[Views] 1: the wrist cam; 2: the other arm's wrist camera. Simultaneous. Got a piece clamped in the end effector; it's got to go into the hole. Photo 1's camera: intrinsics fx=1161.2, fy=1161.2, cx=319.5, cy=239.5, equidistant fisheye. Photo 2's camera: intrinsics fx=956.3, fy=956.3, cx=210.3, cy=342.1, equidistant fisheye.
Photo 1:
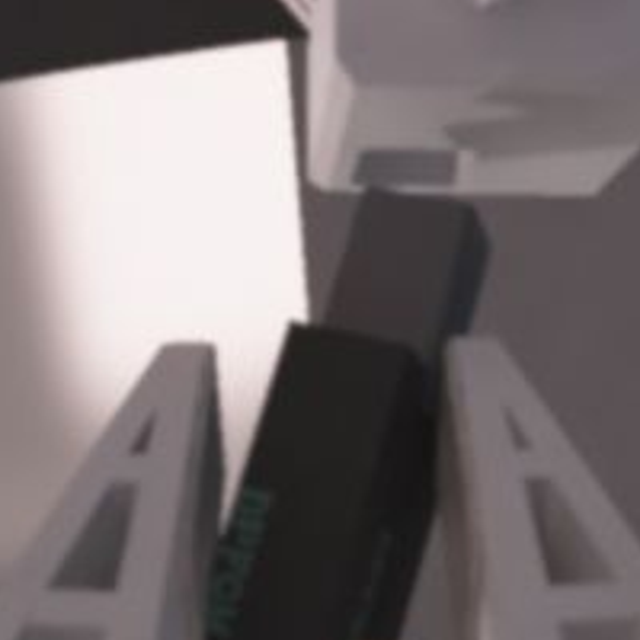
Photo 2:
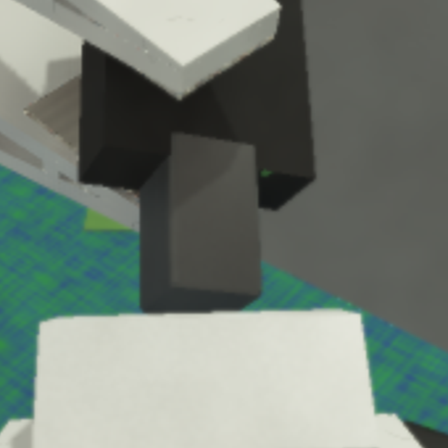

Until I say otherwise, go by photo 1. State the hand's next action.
Tilt the piece's back end 16.9 degrees right and 2.4 degrees to the far side, pivoting on its tip. Turn it 21.6 degrees clockwise, as seen from its back end. Move the piece 1.7 mm left and 6.5 mm to the far side. Then push it straight in.

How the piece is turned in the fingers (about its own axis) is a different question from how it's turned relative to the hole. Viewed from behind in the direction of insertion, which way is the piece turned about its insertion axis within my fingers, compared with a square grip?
Anticlockwise

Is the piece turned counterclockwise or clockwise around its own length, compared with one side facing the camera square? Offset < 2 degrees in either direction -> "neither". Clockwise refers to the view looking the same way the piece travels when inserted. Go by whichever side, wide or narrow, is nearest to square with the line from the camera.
counterclockwise

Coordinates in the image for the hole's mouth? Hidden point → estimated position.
(411, 168)

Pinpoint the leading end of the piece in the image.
(429, 215)

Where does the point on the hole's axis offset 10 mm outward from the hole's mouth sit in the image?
(414, 259)

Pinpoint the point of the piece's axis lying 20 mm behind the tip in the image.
(374, 407)

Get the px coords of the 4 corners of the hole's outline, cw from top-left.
(360, 148), (479, 150), (456, 187), (348, 185)

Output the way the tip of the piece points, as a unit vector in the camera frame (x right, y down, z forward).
[0.28, -0.92, 0.27]

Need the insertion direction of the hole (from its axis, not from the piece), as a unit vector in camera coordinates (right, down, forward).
[-0.01, -0.96, 0.27]

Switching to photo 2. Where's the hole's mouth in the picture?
(260, 352)

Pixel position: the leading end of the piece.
(200, 305)

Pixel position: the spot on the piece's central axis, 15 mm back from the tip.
(197, 189)

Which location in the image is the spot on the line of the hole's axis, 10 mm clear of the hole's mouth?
(254, 281)

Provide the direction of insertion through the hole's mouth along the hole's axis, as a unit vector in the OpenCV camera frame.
[0.04, 0.85, -0.53]

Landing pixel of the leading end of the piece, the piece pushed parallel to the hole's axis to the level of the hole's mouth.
(202, 356)

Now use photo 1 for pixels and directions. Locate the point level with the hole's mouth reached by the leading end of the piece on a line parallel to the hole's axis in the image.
(426, 147)
